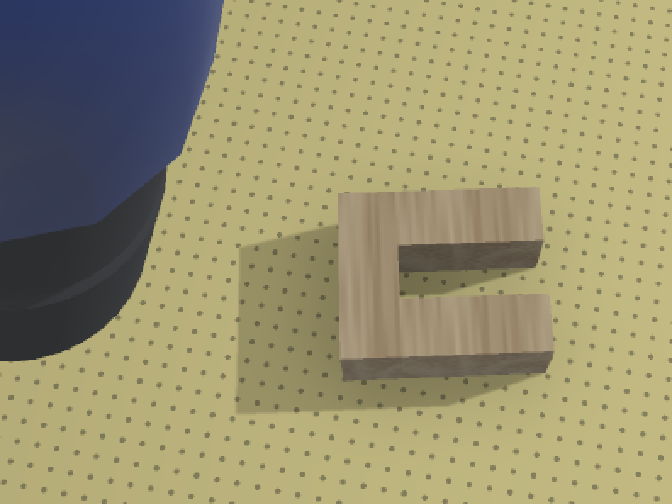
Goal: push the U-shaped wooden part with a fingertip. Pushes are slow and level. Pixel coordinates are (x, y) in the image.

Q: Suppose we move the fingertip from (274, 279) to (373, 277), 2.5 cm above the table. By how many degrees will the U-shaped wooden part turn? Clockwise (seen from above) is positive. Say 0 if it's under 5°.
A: 0
